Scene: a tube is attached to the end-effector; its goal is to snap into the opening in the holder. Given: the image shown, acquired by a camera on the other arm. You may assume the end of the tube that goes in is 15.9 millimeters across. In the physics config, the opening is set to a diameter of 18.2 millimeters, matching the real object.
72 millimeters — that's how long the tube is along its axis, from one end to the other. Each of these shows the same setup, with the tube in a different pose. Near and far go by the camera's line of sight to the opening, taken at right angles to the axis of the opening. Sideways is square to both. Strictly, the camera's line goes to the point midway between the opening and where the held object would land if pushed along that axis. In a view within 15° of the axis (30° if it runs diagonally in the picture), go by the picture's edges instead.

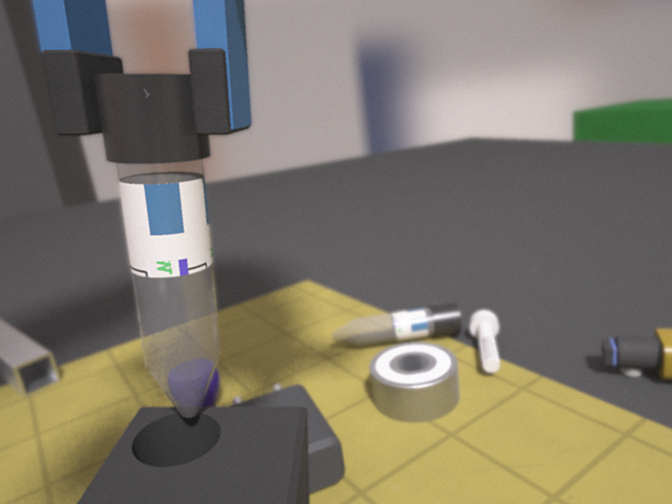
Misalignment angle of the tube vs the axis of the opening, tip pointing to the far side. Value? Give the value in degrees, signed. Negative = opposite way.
0.0
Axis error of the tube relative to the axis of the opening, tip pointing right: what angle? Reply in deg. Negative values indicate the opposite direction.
0.4
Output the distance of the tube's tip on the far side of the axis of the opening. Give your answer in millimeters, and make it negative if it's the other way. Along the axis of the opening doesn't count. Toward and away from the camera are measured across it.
6.7
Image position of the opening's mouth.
(177, 437)
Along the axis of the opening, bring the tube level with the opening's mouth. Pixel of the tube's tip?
(190, 416)

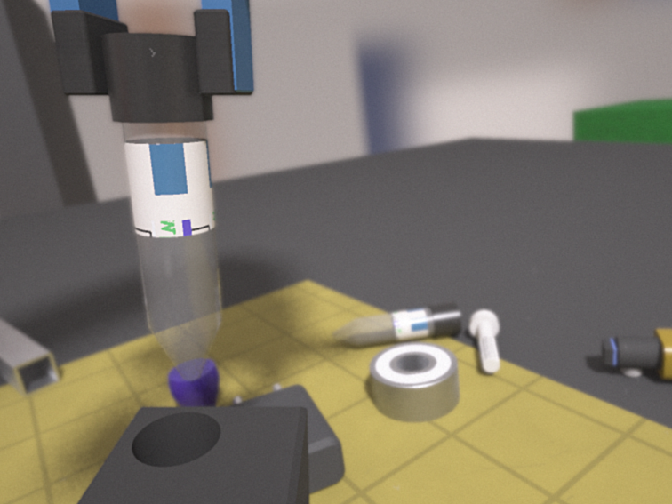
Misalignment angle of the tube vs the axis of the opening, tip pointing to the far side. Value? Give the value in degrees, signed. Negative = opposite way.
0.0
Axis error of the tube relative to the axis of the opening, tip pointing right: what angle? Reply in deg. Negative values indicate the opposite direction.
0.0
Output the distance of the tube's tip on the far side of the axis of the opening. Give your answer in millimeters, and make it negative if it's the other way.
11.0
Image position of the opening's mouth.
(177, 437)
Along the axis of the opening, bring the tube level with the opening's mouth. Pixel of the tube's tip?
(194, 405)

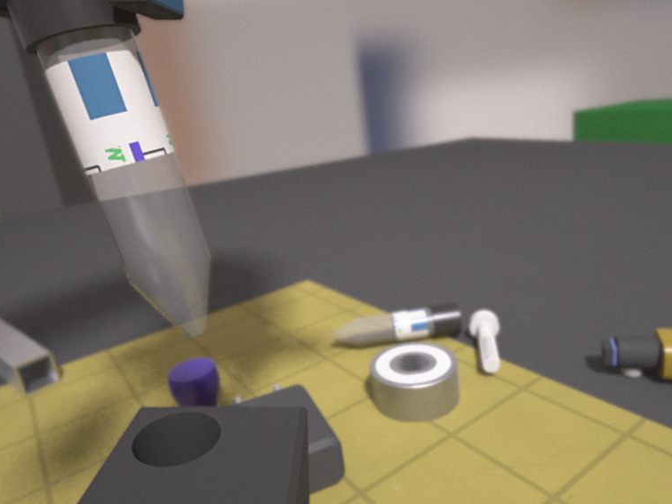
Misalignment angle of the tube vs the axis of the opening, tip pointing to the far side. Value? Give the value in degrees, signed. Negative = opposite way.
-5.7
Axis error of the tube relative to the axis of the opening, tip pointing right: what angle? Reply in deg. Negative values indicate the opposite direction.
13.2
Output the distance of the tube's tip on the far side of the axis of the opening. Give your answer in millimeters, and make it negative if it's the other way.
0.8
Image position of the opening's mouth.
(177, 437)
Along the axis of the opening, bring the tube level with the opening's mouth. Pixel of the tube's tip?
(205, 429)

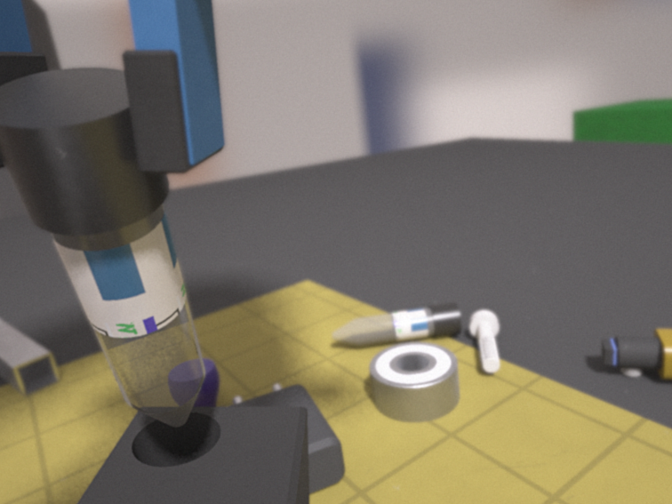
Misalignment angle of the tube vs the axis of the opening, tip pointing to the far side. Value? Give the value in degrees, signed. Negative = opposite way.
21.2
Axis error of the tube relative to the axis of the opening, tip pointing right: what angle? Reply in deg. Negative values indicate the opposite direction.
6.9
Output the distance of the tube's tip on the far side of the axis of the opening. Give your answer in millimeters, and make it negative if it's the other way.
2.1
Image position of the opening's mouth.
(177, 437)
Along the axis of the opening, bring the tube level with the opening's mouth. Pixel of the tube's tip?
(179, 431)

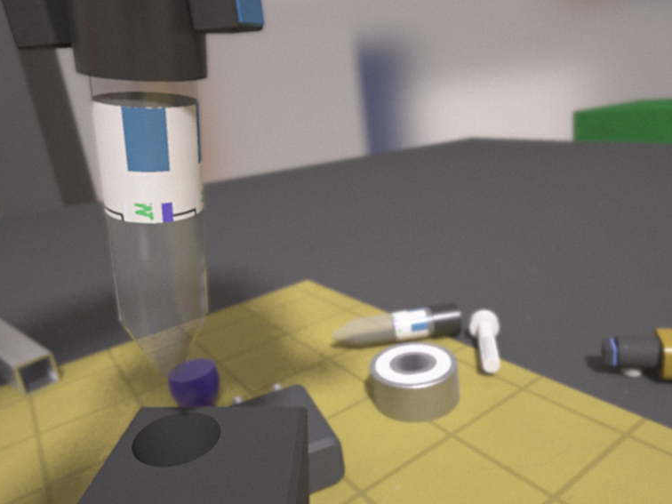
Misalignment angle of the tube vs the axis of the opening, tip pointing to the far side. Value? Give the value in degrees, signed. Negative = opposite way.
8.5
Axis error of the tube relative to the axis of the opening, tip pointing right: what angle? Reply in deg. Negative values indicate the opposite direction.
-1.5
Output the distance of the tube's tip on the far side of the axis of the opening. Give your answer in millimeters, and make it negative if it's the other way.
-1.0
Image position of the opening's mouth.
(177, 437)
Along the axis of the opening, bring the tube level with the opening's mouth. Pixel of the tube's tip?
(178, 440)

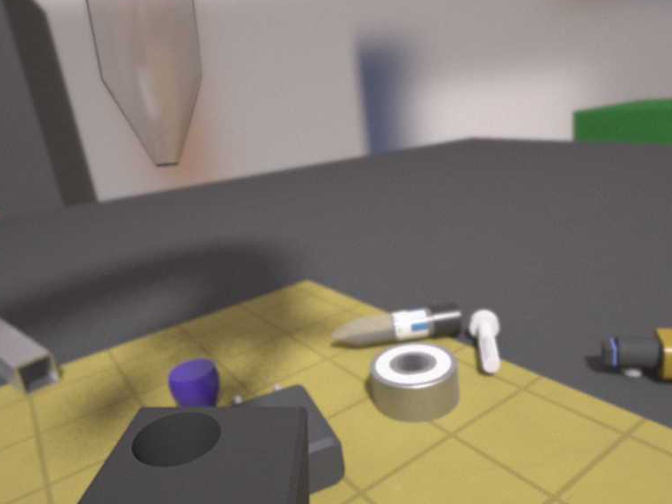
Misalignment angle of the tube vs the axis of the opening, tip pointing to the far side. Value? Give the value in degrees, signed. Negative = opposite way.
3.4
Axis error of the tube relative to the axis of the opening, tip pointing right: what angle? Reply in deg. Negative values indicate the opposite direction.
2.8
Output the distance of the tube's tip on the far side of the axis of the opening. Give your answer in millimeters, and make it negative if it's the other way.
-4.2
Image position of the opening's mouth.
(177, 437)
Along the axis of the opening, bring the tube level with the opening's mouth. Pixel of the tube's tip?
(197, 445)

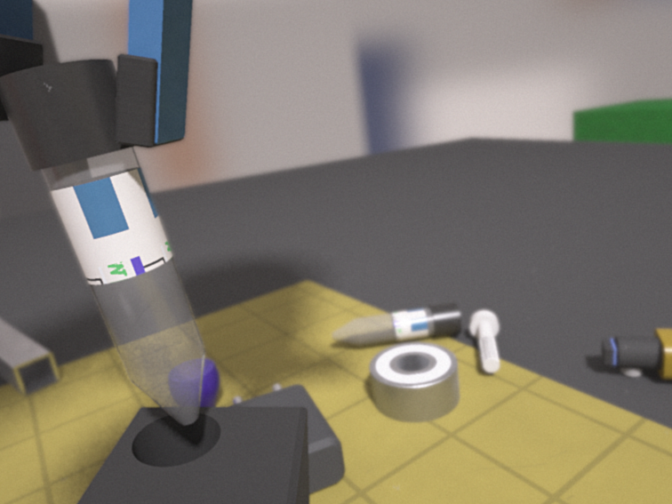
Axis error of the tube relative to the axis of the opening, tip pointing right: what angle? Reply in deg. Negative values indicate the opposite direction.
12.3
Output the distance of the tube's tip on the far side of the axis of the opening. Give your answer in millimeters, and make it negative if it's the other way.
0.9
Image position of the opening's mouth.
(177, 437)
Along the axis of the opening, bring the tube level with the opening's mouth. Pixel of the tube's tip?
(190, 431)

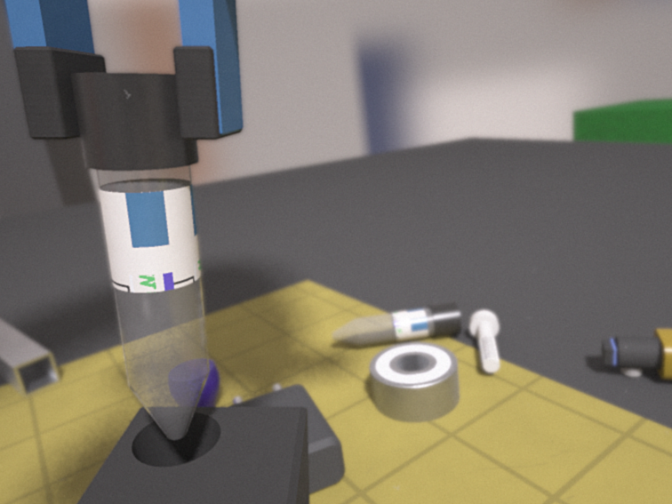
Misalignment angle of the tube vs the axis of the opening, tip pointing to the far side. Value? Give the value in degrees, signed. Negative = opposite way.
0.0
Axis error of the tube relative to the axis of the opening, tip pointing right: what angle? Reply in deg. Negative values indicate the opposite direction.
0.0
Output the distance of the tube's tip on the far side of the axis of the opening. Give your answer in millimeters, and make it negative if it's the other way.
0.0
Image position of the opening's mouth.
(177, 437)
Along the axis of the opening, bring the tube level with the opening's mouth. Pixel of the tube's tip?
(177, 437)
